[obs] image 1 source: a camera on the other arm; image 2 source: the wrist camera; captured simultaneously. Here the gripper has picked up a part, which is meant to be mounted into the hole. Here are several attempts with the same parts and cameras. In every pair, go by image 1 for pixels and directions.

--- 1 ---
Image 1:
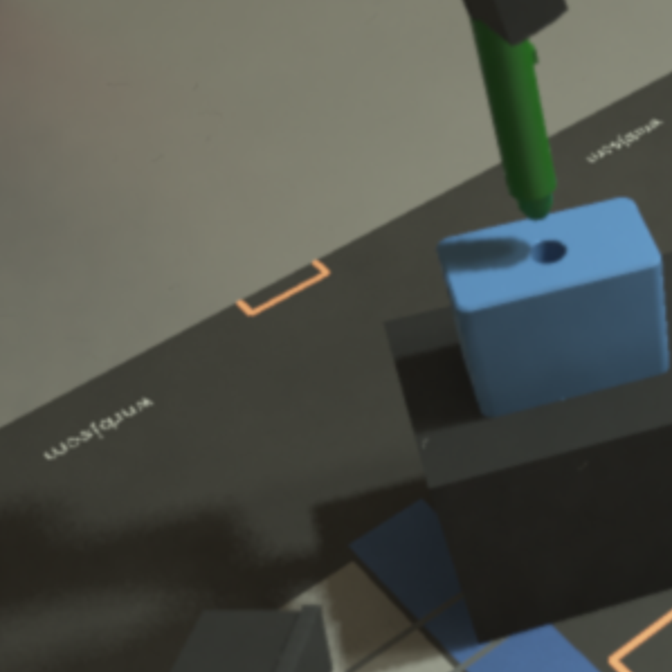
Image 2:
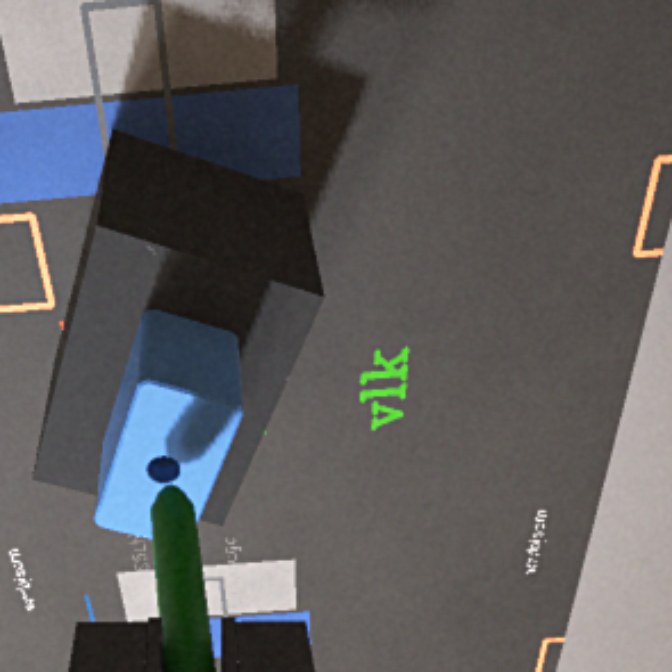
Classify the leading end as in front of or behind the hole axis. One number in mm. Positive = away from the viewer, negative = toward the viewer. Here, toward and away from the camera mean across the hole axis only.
1.3
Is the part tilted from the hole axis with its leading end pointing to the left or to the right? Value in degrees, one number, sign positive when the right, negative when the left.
2
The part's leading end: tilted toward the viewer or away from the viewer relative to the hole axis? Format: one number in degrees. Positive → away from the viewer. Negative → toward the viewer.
-4
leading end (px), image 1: (537,214)

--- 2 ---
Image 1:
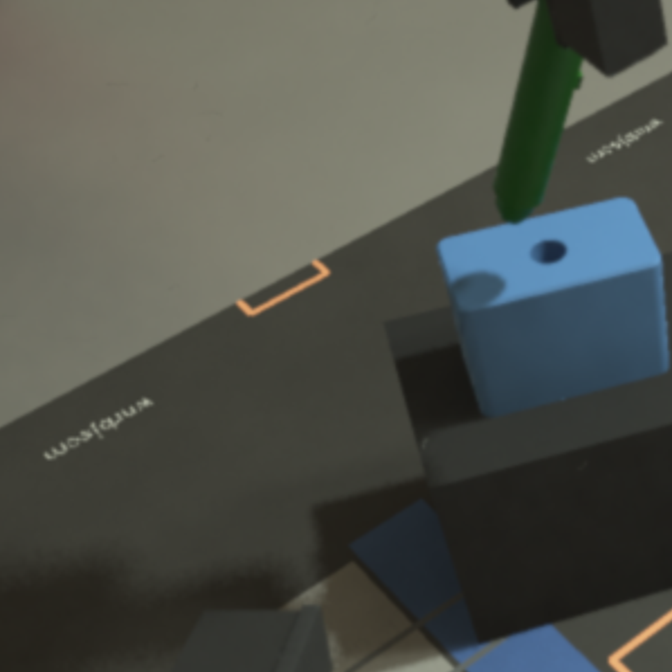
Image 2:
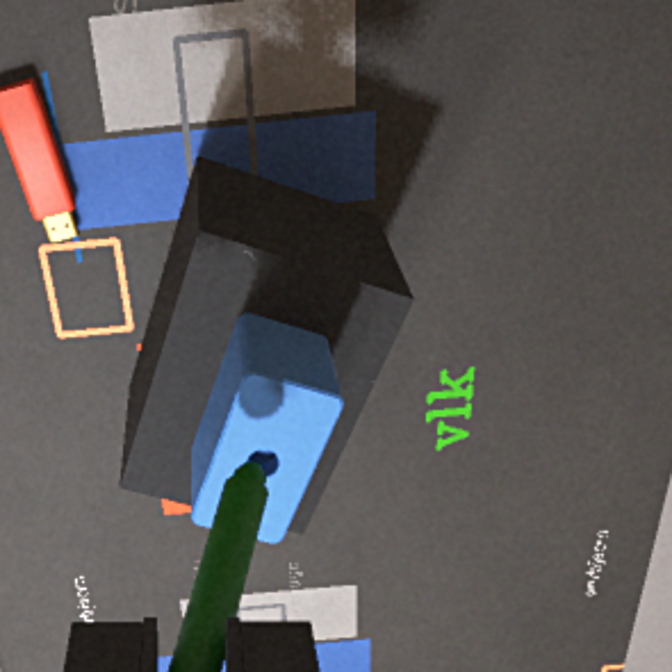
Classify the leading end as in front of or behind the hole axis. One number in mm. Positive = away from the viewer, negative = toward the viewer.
-6.1
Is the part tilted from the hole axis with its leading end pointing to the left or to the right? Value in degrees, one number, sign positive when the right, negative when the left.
-19
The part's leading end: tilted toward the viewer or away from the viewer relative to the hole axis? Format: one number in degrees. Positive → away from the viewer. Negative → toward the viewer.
7
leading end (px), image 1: (511,216)

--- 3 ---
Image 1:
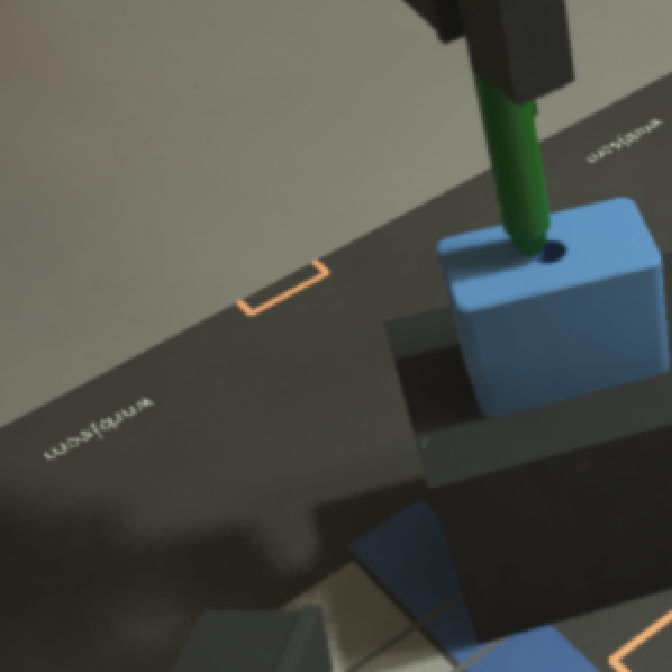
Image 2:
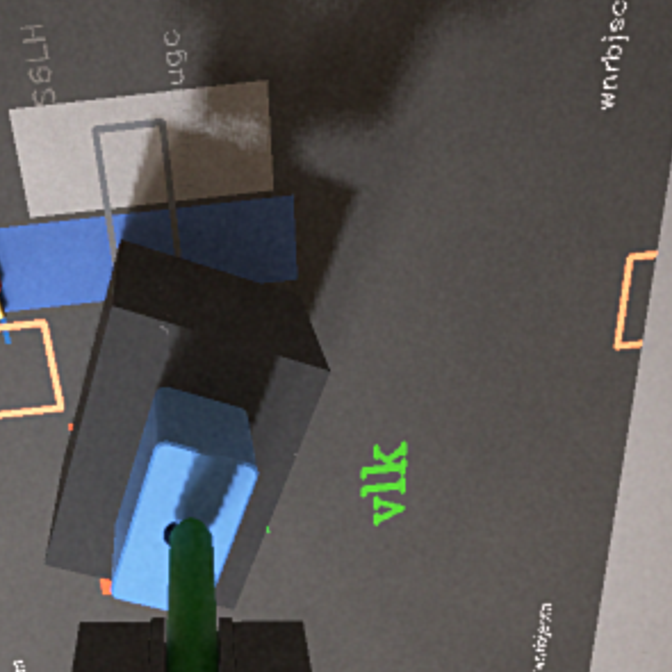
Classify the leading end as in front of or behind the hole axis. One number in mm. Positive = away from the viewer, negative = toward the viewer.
1.1
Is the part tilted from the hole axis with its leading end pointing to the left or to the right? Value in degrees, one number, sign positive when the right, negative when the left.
0
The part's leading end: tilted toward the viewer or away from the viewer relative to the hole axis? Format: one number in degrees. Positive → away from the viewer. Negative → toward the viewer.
2
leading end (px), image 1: (531,248)

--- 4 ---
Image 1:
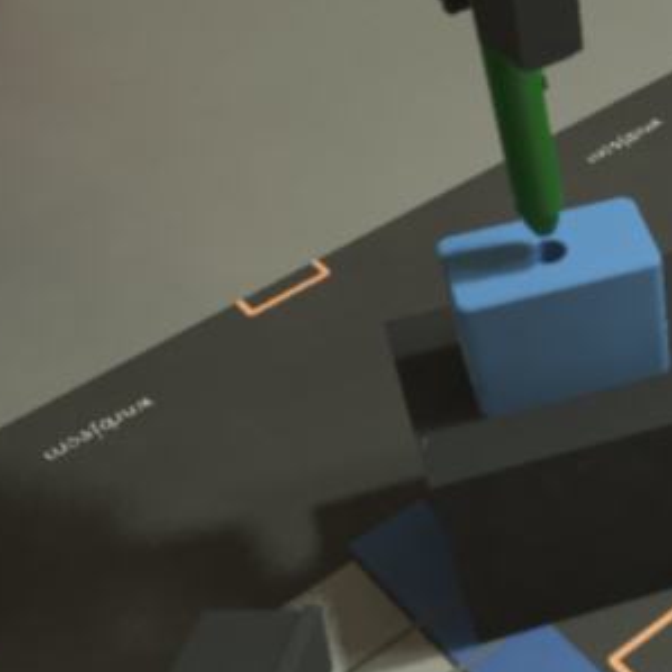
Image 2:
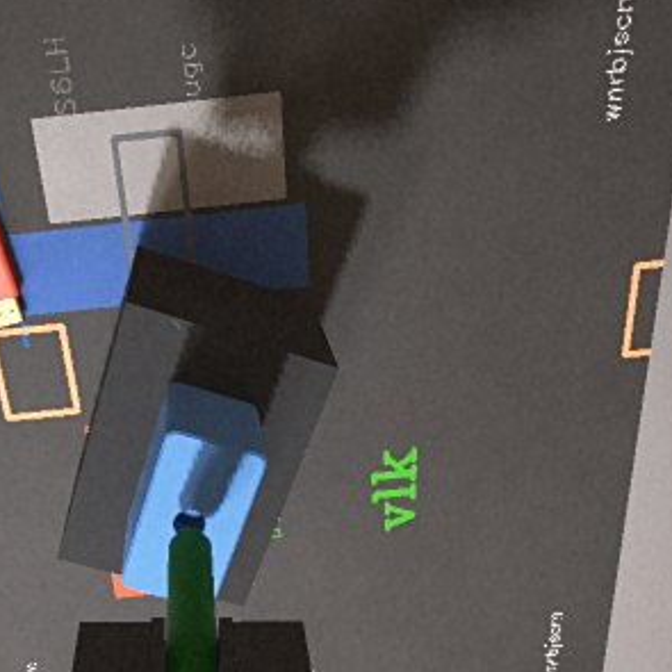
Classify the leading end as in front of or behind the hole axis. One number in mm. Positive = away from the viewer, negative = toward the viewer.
0.0
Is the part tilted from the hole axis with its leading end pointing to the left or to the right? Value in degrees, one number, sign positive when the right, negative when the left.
2
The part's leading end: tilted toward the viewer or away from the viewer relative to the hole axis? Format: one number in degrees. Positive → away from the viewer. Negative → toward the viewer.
1
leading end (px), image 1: (544,229)
